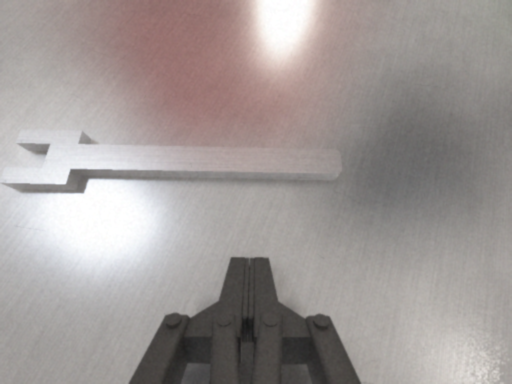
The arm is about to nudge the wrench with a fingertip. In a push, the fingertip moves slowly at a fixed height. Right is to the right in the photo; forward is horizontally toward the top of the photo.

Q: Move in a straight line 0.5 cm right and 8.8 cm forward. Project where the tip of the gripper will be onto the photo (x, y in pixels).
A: [260, 104]

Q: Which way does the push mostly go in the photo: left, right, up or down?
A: up

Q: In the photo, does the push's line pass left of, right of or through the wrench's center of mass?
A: Right of it

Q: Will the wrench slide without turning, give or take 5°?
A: No.
